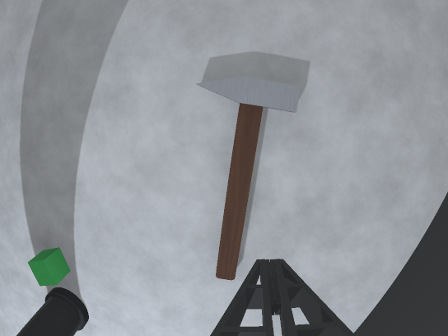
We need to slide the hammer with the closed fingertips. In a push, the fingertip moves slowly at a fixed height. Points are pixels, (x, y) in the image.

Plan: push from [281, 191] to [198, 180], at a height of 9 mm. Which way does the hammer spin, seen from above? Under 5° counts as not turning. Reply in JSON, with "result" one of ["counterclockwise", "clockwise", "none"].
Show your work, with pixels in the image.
In the image, it goes mostly left.
The center of mass is at [254, 105].
The push's line passes below the center of mass.
Pushing left, below the center of mass, turns it clockwise.
Answer: {"result": "clockwise"}
